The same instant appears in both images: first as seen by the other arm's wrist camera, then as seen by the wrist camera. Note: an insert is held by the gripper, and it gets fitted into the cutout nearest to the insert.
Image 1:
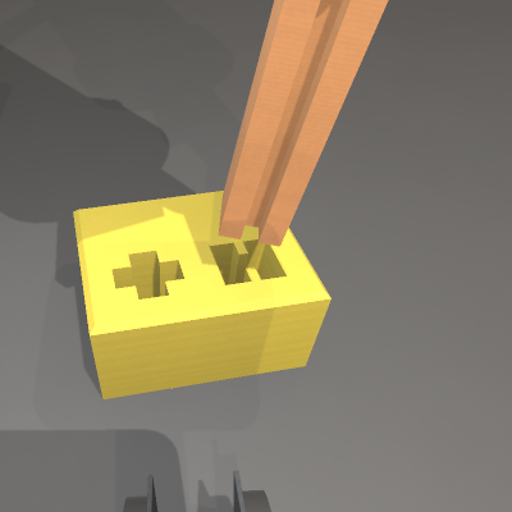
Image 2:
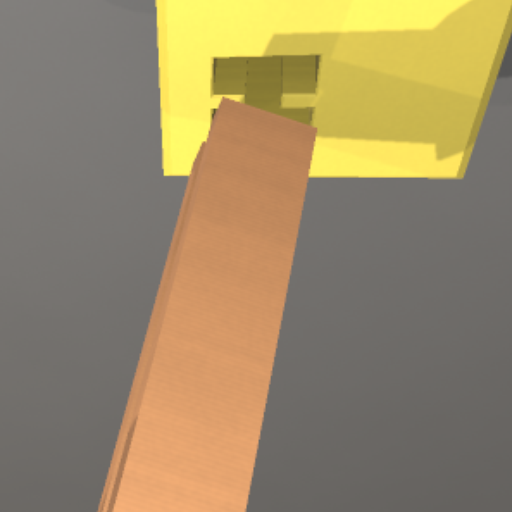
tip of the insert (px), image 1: (250, 220)
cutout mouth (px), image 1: (247, 259)
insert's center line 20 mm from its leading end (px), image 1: (280, 132)
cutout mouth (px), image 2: (262, 102)
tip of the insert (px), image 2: (252, 146)
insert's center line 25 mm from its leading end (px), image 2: (219, 286)
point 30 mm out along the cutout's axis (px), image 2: (254, 243)
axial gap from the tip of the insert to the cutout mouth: 12.0 mm
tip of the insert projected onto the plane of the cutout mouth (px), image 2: (255, 95)
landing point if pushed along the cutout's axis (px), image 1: (243, 263)

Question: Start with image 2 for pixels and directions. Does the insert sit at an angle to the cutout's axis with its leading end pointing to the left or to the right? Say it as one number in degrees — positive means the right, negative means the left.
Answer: 7

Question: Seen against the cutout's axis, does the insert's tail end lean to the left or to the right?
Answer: left

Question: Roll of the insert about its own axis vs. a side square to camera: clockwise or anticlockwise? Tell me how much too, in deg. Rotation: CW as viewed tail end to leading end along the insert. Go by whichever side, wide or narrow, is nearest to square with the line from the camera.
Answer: 11° clockwise

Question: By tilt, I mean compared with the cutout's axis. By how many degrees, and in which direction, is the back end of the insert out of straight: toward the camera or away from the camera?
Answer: 6°, away from the camera

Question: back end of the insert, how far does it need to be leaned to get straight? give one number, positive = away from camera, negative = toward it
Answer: -6°

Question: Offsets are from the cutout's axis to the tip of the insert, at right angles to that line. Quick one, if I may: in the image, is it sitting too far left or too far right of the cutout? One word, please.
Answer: left

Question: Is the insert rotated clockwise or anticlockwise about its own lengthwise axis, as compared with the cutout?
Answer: clockwise

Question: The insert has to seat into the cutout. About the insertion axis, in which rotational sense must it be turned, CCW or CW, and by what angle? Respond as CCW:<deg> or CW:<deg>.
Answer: CCW:19

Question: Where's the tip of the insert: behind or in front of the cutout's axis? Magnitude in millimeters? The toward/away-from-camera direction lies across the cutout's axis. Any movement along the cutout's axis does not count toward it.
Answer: 1.3 mm in front

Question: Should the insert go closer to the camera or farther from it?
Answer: Farther

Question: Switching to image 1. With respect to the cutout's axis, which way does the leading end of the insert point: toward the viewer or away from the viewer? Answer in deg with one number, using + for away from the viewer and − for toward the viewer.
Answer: 4

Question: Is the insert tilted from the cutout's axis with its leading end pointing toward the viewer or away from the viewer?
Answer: away
